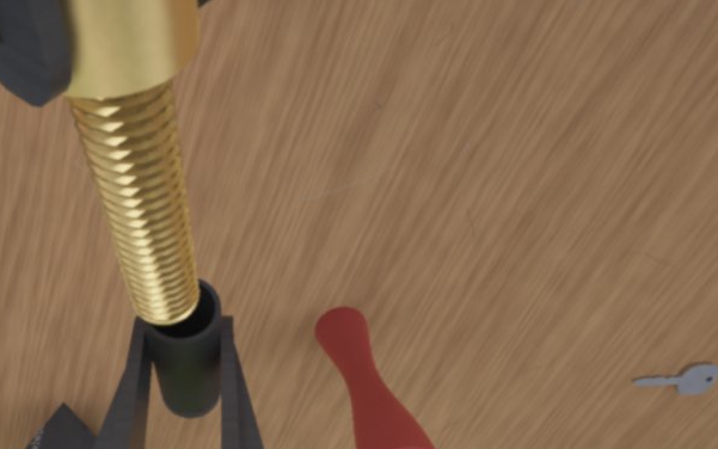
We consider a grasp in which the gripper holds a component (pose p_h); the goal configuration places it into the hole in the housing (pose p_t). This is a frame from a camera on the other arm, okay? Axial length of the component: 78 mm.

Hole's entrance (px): (181, 308)
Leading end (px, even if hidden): (165, 297)
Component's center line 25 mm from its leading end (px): (150, 225)
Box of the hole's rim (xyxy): [146, 279, 215, 338]
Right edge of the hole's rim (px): (215, 303)
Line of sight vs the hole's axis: 32°
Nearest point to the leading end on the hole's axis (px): (179, 295)
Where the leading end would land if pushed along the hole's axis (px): (167, 310)

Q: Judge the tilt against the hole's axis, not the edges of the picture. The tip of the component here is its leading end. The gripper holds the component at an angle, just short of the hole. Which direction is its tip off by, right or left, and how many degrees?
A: Right, 2 degrees

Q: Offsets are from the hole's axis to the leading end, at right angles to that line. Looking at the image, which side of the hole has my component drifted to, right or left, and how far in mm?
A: Left, 3.2 mm

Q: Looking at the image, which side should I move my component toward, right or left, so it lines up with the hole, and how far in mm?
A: Right, 3.2 mm

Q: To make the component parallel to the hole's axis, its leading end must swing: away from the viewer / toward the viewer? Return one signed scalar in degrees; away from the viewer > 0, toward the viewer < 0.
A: 2

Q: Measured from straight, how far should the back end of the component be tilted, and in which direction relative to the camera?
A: 2°, toward the camera
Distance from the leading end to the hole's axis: 0.0032 m
